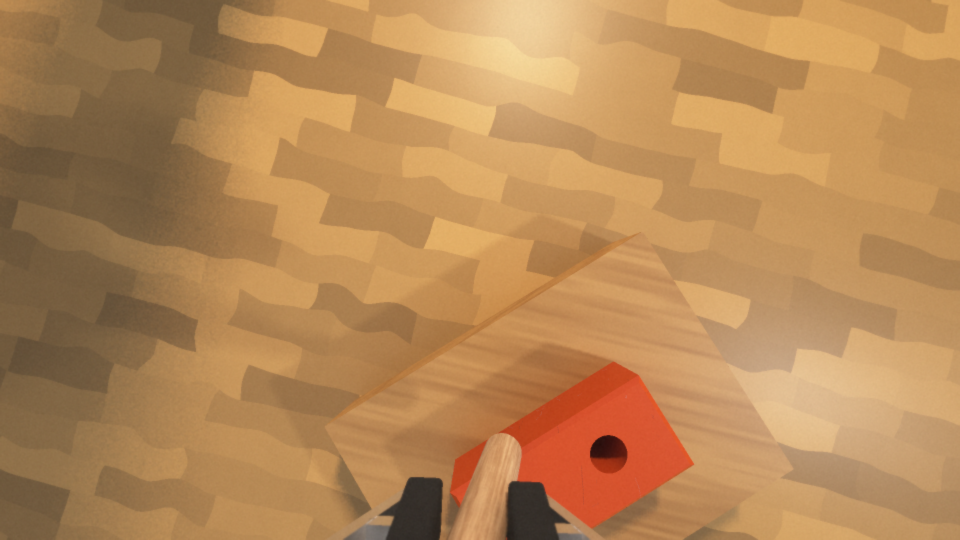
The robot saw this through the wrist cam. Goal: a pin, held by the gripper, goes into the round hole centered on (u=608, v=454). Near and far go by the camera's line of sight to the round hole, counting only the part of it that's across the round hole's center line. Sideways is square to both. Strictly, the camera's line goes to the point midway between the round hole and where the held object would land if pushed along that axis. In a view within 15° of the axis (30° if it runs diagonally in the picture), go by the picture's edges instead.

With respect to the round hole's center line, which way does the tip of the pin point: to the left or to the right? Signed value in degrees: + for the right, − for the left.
10.3
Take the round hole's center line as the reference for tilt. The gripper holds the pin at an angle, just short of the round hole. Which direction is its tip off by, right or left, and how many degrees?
Right, 10.3 degrees
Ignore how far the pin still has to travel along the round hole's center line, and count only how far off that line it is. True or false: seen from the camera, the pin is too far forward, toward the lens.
True
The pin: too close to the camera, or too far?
Too close
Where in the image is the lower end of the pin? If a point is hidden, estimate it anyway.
(502, 452)
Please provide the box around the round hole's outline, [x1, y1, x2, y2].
[589, 435, 627, 473]
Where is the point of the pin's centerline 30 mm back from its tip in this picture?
(481, 525)
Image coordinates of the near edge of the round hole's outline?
(600, 436)
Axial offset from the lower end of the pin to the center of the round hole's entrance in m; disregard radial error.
0.005 m
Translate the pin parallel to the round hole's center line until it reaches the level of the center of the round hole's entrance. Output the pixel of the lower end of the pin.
(501, 444)
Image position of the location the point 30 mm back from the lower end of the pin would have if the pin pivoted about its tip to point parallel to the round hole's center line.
(511, 521)
